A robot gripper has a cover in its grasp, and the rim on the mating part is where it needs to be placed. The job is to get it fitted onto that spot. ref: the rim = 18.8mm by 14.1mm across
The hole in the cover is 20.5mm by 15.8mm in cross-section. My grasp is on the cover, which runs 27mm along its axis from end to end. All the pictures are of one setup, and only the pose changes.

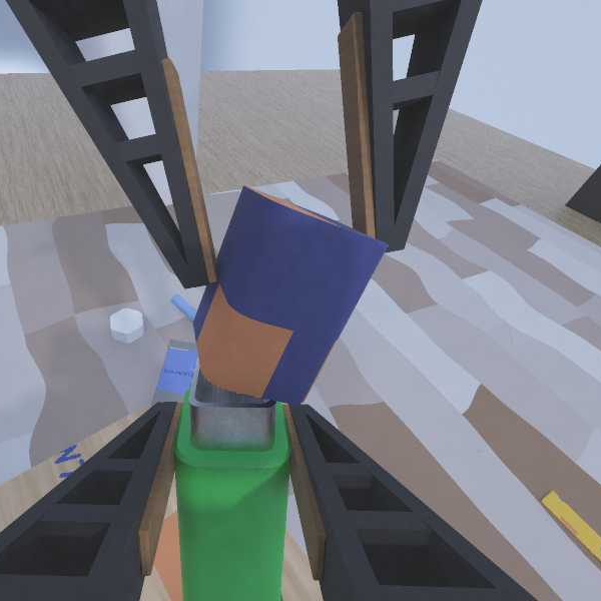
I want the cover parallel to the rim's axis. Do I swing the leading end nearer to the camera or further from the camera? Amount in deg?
Nearer, 1°
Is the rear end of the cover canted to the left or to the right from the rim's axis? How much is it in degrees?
Right, 20°
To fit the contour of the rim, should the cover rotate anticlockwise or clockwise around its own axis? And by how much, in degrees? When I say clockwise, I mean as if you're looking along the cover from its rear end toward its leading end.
Clockwise, 11°
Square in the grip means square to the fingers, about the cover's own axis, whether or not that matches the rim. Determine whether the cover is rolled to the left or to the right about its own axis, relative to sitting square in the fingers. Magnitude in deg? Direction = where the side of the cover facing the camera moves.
Right, 11°
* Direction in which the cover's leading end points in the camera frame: [-0.34, 0.88, 0.34]

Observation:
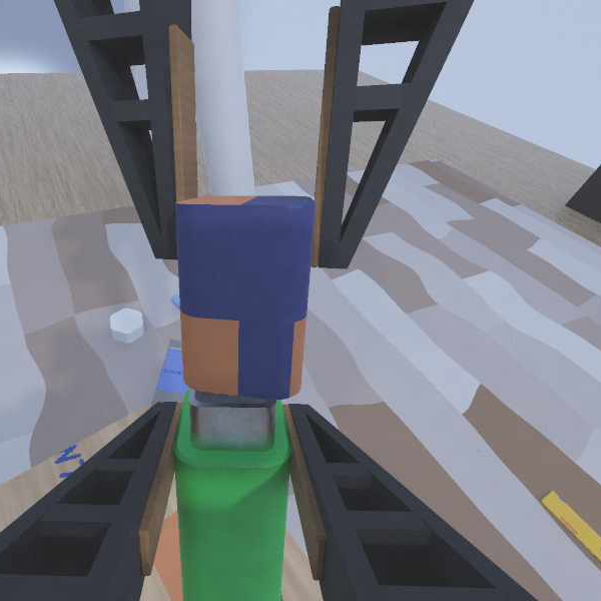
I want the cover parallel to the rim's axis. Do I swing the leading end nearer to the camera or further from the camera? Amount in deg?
0°
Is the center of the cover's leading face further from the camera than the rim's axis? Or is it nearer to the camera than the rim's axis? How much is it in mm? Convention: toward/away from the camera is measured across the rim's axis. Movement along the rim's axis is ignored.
Nearer, 1 mm
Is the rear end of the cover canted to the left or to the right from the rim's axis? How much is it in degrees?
0°
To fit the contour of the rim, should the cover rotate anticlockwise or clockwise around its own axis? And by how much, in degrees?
Anticlockwise, 9°
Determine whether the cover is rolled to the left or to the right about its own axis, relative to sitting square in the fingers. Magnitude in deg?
Right, 4°
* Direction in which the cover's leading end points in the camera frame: [0.00, 0.94, 0.33]

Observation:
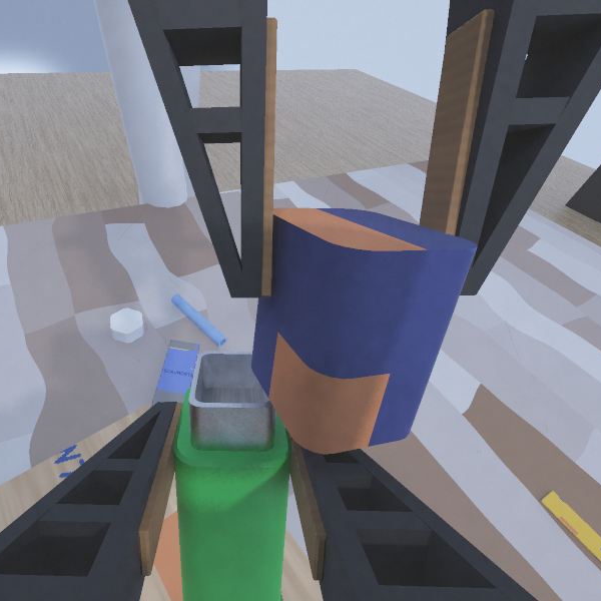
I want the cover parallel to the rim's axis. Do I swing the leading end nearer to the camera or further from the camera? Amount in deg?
Nearer, 4°
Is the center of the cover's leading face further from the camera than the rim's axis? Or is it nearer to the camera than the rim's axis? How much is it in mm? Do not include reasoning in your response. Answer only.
Nearer, 5 mm
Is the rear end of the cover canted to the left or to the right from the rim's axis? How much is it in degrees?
Right, 4°
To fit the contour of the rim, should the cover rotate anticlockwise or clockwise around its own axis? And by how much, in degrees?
Clockwise, 17°
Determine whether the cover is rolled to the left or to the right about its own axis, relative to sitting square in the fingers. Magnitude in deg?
Right, 17°
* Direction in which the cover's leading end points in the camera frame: [-0.06, 0.91, 0.41]

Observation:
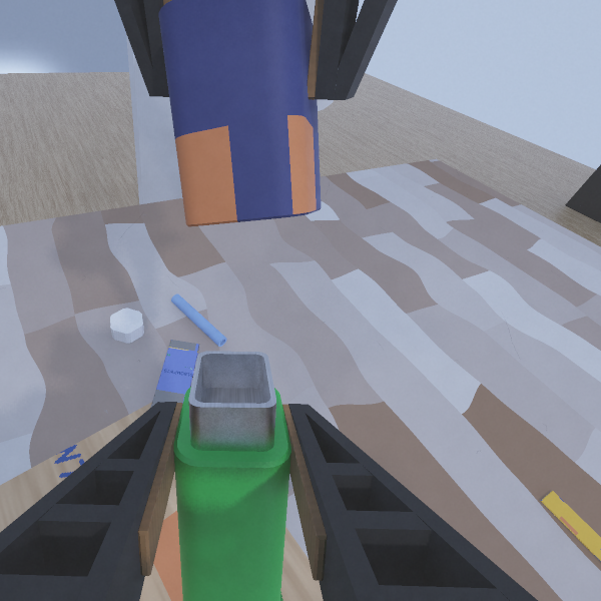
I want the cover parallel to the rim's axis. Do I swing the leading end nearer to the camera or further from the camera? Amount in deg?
Further, 4°
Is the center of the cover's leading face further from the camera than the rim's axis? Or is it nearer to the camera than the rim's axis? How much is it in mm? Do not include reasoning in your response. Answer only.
Further, 3 mm
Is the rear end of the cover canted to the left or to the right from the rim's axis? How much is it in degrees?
Left, 6°
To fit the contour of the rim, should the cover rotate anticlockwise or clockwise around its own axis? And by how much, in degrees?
Anticlockwise, 19°
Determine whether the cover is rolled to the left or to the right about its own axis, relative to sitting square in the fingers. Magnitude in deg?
Right, 5°
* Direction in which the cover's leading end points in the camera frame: [0.11, 0.96, 0.25]

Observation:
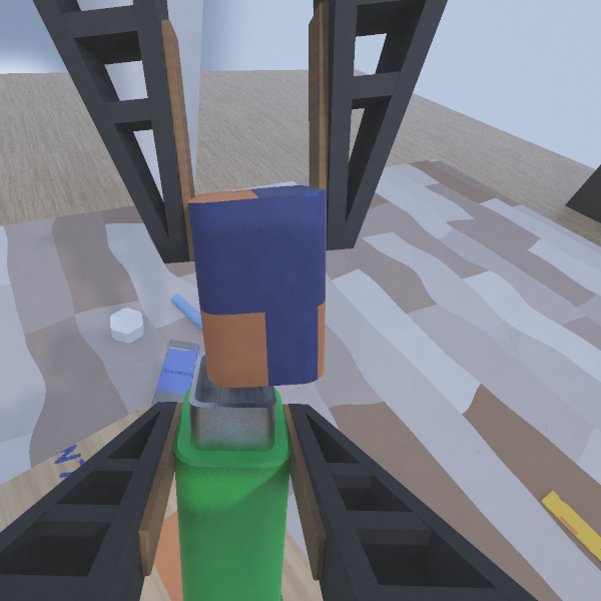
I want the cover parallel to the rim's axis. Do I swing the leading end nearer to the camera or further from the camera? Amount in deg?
Nearer, 1°
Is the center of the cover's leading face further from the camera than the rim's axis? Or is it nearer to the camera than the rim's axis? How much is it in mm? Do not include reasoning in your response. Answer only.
0 mm
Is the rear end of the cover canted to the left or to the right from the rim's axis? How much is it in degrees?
Left, 5°
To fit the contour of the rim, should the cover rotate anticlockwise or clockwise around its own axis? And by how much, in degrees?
0°
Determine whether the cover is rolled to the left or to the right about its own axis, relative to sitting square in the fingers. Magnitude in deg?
0°
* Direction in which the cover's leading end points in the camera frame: [0.09, 0.94, 0.34]

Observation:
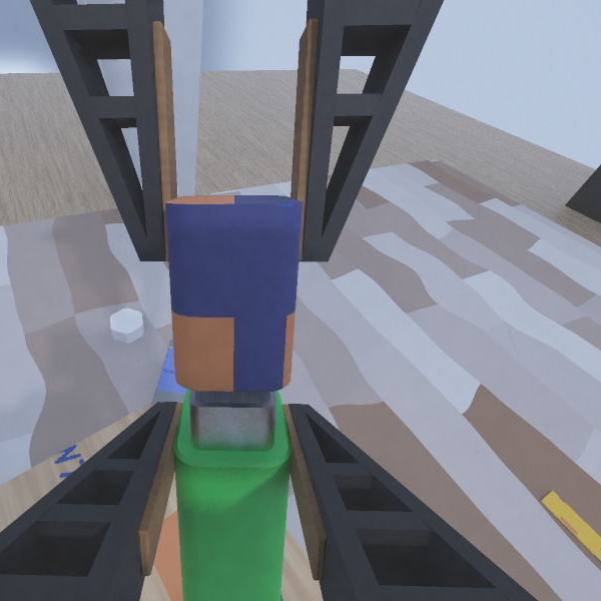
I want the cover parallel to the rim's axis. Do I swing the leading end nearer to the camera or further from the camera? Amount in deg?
0°
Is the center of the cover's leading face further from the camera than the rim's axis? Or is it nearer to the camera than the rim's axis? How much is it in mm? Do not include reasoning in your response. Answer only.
0 mm
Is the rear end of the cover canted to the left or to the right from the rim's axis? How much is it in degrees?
0°
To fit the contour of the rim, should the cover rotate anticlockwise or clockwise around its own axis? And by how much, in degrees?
0°
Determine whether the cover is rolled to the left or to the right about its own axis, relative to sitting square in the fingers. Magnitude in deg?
0°
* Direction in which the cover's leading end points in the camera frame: [0.00, 0.94, 0.33]

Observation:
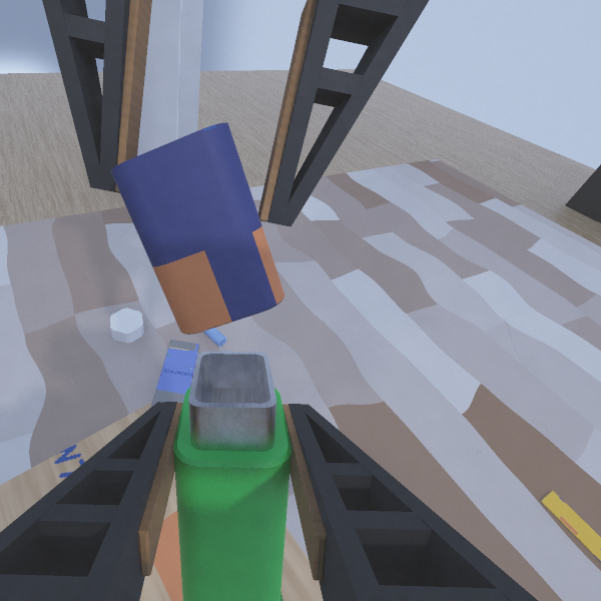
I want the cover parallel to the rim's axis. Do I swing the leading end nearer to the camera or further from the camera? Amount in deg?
Further, 1°
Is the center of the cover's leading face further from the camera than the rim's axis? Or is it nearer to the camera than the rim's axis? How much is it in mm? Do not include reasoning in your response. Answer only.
Further, 6 mm
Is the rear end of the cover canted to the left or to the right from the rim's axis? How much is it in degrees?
Left, 20°
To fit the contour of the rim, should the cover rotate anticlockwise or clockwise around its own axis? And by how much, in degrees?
Anticlockwise, 1°
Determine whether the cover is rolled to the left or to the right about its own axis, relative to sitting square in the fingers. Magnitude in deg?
0°
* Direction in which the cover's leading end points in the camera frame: [0.35, 0.89, 0.28]

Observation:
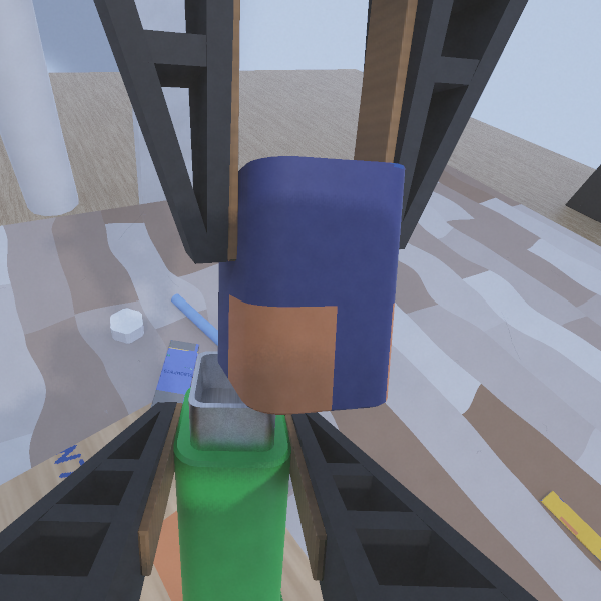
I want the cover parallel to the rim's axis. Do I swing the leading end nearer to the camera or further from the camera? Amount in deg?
Further, 12°
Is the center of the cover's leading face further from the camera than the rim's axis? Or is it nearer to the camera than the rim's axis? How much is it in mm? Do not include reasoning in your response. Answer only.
Nearer, 11 mm
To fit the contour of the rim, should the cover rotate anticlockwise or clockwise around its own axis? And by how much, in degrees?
Clockwise, 13°
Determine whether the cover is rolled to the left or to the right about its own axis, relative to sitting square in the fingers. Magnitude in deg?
Left, 3°
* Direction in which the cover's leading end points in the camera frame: [-0.01, 0.99, 0.13]
